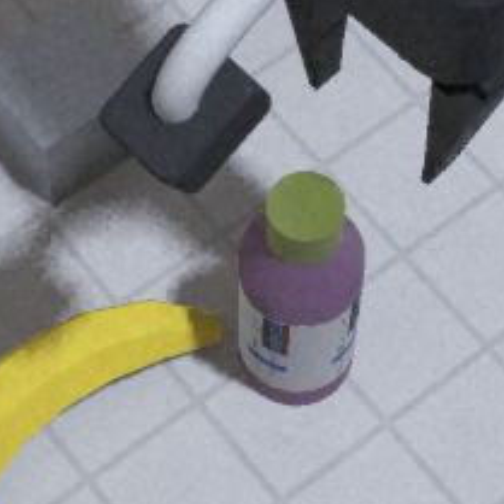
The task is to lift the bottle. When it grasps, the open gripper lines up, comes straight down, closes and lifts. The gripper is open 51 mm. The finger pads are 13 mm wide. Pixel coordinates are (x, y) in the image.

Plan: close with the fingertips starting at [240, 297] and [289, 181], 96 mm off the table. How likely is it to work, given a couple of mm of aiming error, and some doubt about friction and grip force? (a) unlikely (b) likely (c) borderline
c
